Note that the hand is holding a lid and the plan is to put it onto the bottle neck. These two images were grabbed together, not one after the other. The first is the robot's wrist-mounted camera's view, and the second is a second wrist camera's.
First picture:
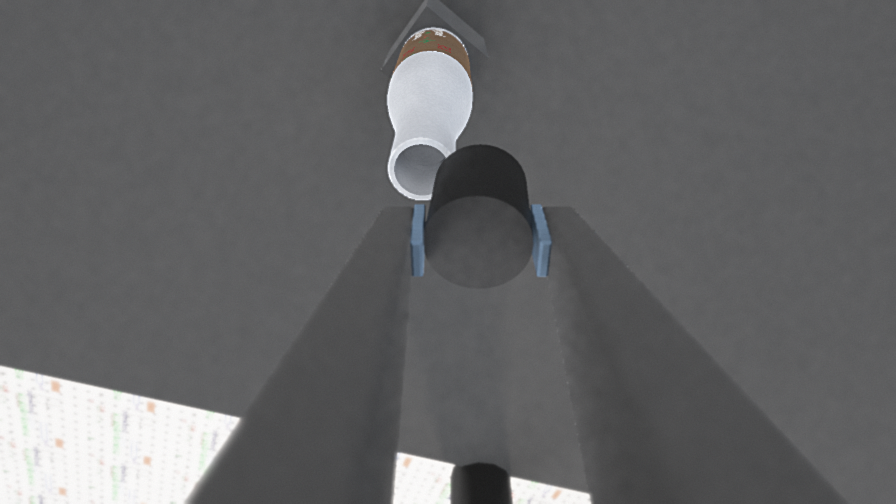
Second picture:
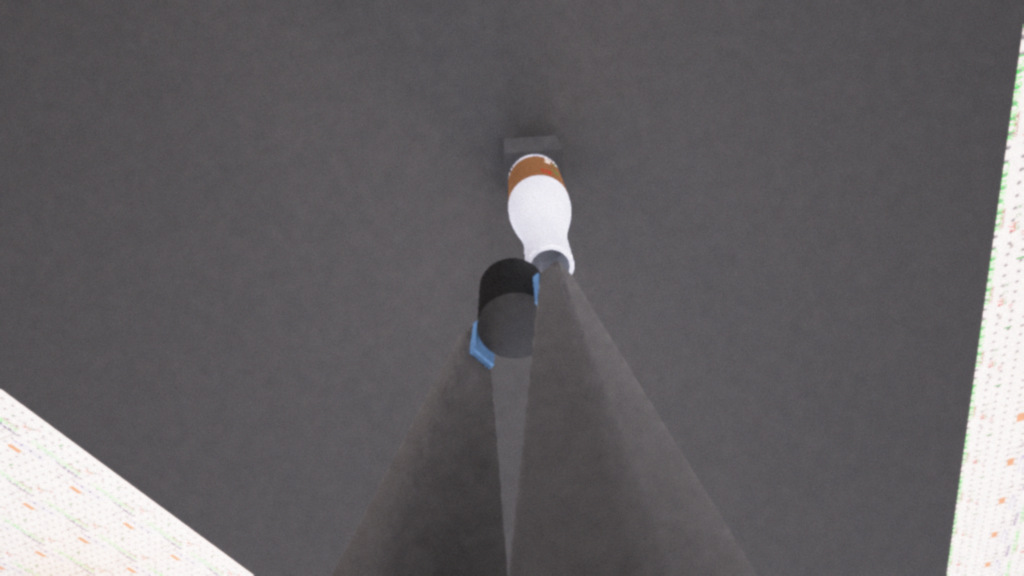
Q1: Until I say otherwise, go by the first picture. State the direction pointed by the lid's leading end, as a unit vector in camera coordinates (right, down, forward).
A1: [0.07, -0.55, 0.83]
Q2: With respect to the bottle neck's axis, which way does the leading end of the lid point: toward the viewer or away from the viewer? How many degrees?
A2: 1 deg toward
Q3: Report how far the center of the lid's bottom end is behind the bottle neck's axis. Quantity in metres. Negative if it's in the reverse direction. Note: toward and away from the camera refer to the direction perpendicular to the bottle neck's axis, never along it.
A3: 0.003
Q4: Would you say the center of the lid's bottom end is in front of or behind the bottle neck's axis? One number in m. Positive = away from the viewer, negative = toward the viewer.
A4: 0.003
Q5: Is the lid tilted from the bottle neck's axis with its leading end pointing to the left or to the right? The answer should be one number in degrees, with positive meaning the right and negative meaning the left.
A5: 4
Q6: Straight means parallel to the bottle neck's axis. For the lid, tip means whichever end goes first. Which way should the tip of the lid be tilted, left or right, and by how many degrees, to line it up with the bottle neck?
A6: Left, 4 degrees
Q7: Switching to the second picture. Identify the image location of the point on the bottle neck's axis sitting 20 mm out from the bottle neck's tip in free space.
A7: [556, 301]
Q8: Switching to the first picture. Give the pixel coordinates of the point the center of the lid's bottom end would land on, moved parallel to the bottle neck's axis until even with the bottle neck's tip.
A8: [480, 184]
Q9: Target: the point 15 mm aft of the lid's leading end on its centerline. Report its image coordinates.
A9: [478, 221]
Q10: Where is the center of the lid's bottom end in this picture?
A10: [480, 187]
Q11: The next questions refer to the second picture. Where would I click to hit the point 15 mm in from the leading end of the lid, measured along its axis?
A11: [514, 311]
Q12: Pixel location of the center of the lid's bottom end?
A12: [512, 287]
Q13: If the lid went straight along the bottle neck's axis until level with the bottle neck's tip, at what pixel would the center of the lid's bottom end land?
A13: [512, 285]
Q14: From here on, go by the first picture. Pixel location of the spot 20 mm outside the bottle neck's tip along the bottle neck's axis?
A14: [416, 213]
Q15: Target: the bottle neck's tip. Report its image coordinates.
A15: [421, 170]
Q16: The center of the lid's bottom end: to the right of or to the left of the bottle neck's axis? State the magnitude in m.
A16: 0.013 m right
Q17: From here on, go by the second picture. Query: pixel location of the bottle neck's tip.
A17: [550, 267]
